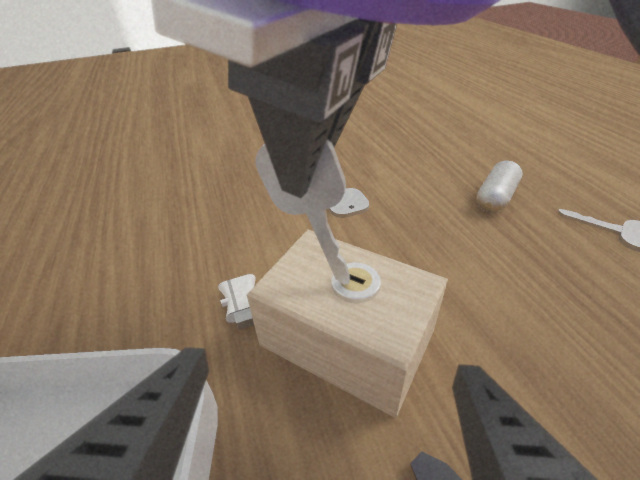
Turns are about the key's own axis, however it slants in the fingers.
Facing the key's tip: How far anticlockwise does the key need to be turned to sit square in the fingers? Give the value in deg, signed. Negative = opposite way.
11
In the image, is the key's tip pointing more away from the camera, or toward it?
away
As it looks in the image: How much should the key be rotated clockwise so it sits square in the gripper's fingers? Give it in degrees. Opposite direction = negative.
11
